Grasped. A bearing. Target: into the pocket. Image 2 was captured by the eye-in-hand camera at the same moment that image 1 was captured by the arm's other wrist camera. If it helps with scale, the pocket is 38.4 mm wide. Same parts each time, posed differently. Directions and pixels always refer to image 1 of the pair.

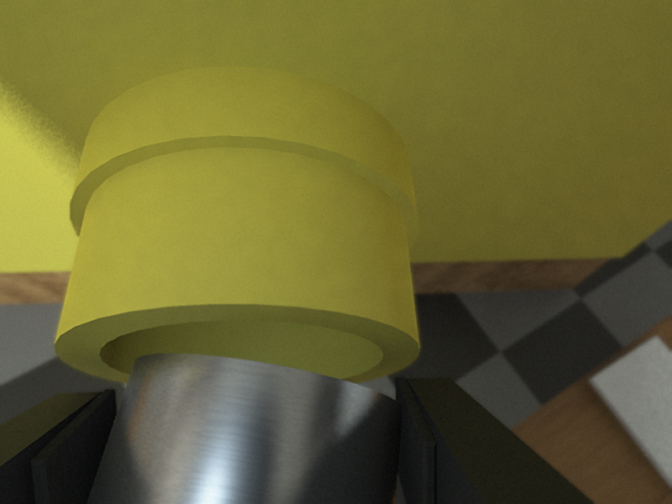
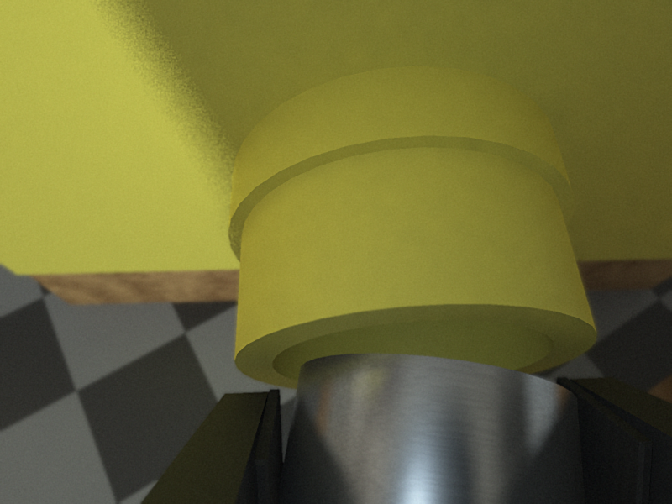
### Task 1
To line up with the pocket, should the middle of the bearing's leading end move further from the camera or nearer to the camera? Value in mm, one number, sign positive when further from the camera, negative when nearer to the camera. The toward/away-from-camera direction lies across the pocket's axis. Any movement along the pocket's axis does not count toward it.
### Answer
-1.8
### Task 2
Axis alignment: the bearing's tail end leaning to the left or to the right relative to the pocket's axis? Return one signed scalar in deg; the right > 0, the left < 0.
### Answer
-10

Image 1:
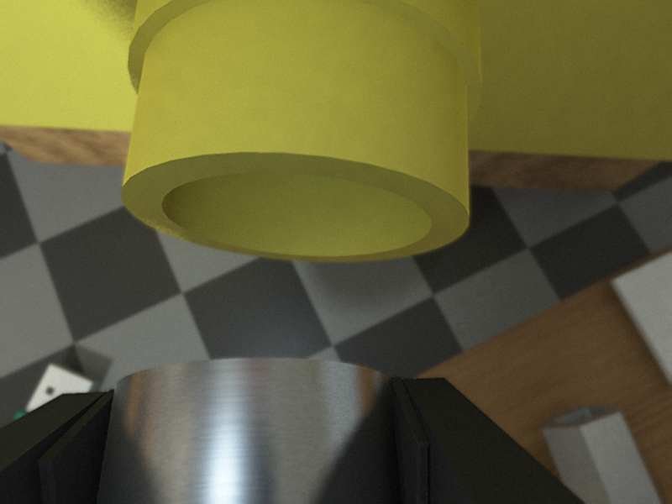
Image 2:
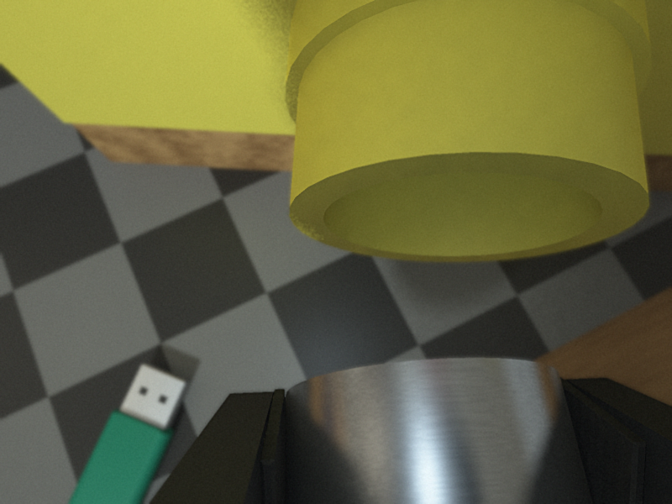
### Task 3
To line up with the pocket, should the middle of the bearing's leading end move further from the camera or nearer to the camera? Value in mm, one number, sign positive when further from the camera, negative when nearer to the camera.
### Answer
-4.4
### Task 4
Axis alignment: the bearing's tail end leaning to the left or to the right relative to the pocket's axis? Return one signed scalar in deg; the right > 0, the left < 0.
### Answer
4

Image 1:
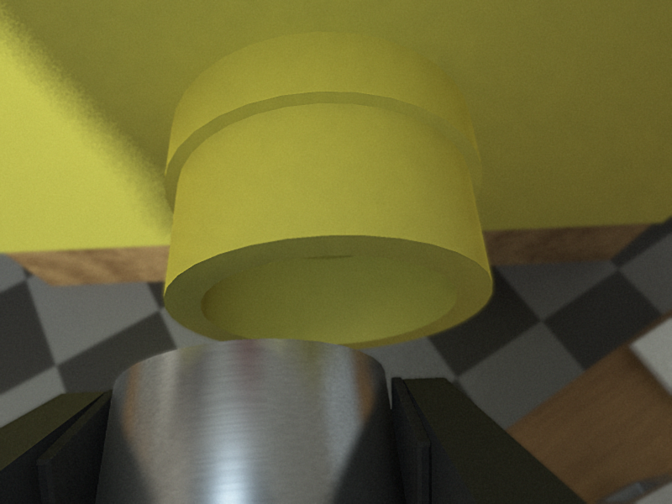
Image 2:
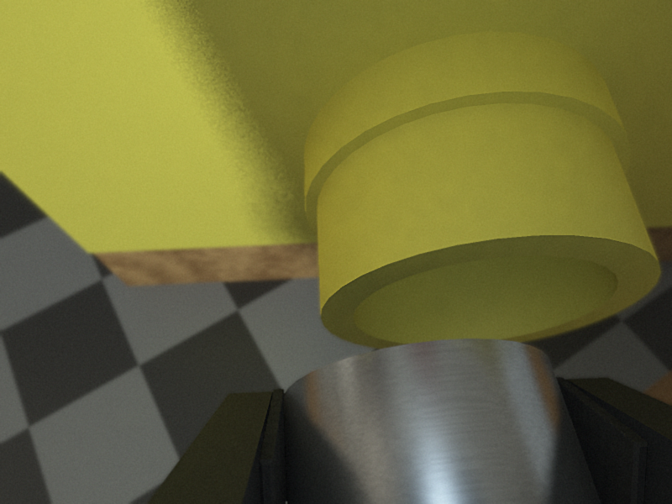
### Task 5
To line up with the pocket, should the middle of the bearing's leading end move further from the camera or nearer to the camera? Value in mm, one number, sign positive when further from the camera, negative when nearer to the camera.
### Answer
-1.7
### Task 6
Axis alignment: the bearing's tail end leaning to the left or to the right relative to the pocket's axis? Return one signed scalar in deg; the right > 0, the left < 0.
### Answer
2

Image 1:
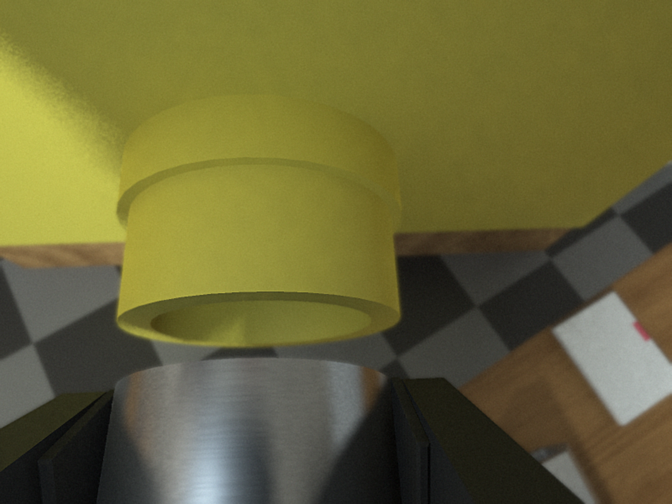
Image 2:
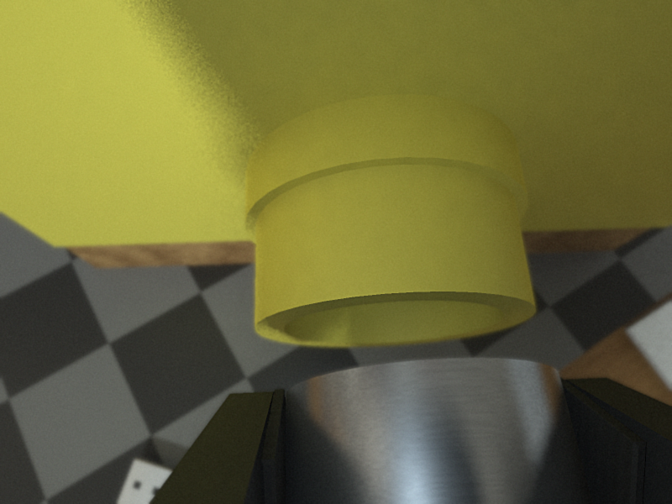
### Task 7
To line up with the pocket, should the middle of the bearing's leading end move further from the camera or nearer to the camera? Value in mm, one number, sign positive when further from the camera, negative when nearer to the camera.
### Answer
13.9
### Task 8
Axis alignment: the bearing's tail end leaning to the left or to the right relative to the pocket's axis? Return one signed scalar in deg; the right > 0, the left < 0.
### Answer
-1
